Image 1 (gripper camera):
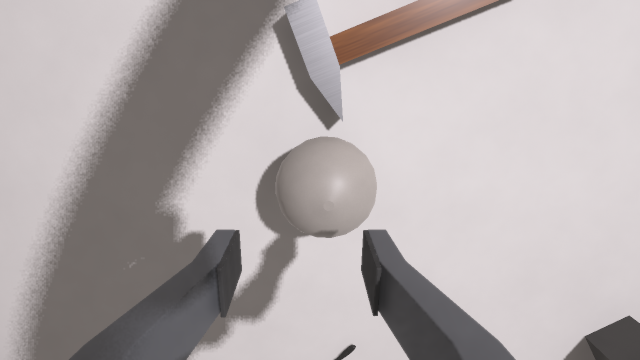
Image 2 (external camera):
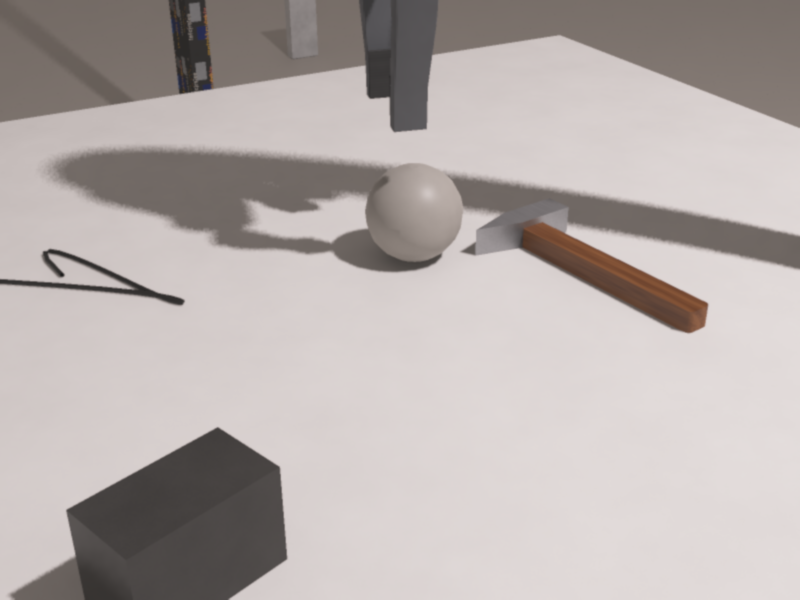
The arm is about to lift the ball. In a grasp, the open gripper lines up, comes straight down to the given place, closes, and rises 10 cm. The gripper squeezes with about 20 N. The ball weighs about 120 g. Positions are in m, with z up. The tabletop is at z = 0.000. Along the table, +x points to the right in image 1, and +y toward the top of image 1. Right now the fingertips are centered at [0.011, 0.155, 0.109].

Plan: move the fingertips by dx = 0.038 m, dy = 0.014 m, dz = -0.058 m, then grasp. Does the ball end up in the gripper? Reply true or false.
false
